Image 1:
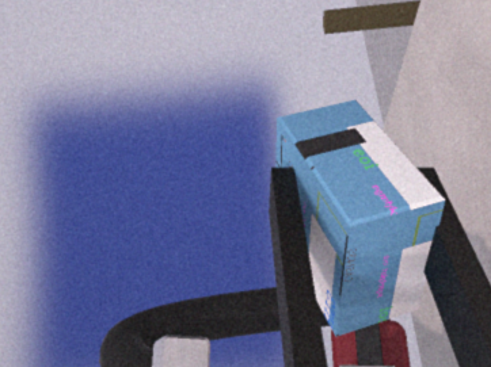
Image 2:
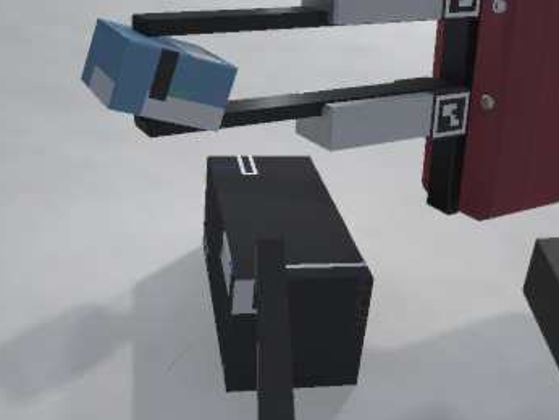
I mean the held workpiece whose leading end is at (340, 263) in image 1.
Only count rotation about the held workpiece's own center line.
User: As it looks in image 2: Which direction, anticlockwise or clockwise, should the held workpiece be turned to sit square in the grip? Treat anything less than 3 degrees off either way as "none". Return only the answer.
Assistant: anticlockwise
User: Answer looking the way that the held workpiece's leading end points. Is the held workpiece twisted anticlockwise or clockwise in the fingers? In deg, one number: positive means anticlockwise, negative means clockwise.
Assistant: 18
